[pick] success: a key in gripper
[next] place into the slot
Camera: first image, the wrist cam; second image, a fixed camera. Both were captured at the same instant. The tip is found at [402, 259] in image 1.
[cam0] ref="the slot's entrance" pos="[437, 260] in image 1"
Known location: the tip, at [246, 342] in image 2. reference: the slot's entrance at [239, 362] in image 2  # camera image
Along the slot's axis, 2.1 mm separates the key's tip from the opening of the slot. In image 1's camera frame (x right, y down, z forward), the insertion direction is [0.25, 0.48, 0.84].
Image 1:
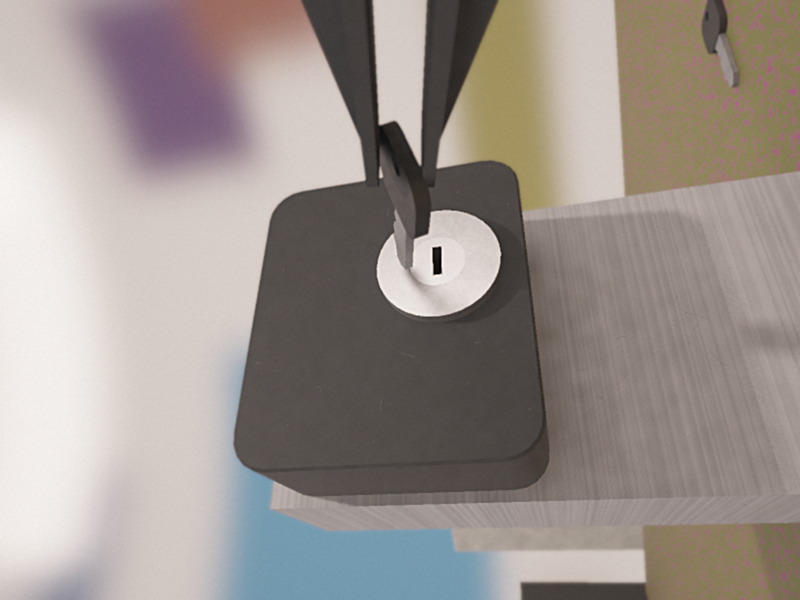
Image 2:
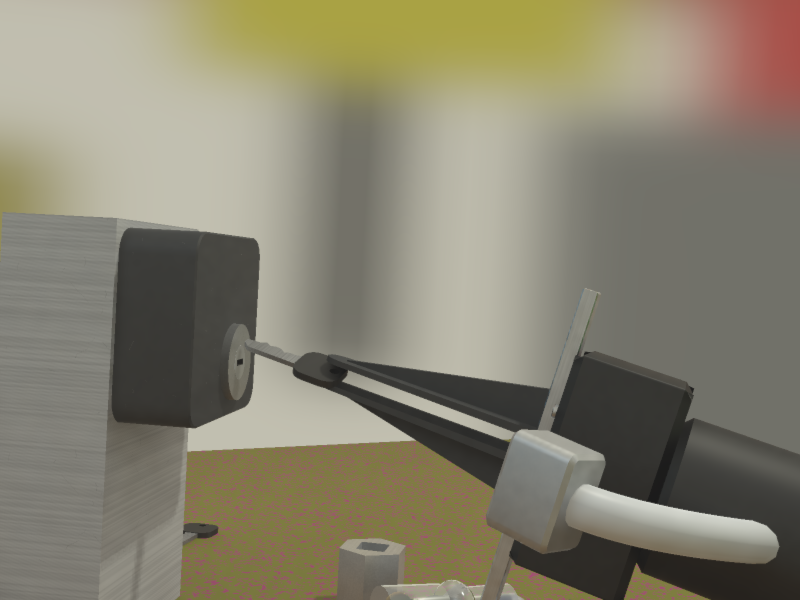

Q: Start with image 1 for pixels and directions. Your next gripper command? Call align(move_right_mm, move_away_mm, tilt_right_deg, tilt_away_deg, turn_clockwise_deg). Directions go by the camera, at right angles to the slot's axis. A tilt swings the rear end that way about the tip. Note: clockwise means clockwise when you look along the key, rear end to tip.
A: align(7.8, -2.9, -11, 13, 21)

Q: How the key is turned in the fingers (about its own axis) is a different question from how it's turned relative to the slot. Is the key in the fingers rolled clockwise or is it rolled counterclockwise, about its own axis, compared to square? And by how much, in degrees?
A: Counterclockwise, 21°
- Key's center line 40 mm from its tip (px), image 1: [403, 164]
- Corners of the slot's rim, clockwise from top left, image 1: [432, 247], [441, 245], [442, 274], [432, 275]
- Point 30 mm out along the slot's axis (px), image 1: [408, 180]
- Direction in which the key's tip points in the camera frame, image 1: [0.00, 0.37, 0.93]
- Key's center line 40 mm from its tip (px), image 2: [333, 374]
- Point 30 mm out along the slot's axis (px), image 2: [311, 367]
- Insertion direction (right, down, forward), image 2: [-0.99, -0.06, 0.14]
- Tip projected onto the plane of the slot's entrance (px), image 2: [241, 341]
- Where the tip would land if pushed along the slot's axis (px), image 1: [404, 263]

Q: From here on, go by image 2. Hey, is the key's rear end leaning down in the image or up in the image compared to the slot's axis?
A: Down

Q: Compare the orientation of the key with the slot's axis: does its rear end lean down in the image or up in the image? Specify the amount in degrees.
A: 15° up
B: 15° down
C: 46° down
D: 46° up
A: B
